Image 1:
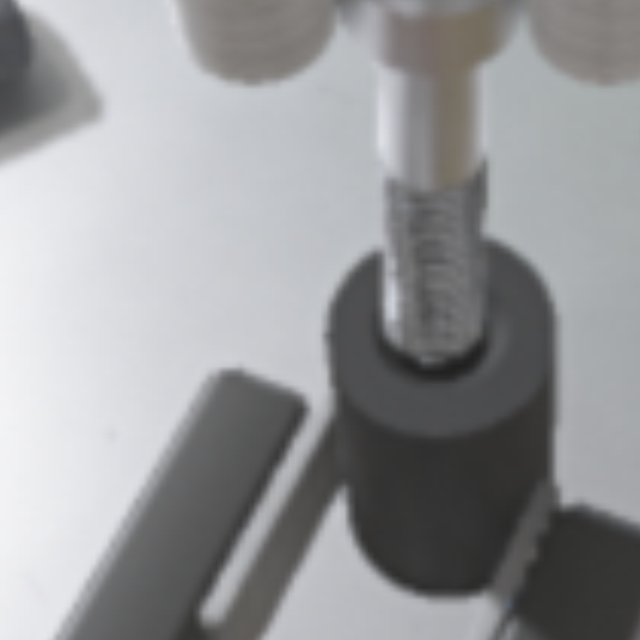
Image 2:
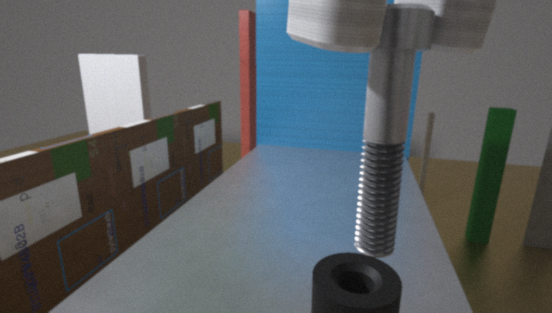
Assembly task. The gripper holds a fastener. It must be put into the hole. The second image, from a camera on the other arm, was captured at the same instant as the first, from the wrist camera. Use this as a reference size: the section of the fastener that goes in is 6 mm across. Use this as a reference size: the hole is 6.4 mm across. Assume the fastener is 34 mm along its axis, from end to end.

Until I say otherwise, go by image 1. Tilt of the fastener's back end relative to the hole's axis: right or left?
Right
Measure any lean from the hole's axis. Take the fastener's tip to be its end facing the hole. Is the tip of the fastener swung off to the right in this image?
No.
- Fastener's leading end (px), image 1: (434, 318)
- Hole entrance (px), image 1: (441, 328)
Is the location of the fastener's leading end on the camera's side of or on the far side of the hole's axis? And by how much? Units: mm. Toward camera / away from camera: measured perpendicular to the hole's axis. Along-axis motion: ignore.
3.9 mm to the camera's side
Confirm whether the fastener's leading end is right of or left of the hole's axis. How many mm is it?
0.4 mm left
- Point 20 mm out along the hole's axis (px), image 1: (431, 144)
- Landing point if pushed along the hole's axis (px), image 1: (438, 384)
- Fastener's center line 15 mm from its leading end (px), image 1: (433, 168)
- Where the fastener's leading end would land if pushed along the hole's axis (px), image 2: (370, 291)
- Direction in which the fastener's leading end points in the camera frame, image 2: [-0.01, 0.97, 0.25]
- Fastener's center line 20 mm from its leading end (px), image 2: (386, 118)
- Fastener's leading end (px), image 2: (374, 248)
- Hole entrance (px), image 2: (356, 276)
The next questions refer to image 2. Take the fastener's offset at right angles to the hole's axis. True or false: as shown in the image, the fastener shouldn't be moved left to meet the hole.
False
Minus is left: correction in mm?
-2.4 mm
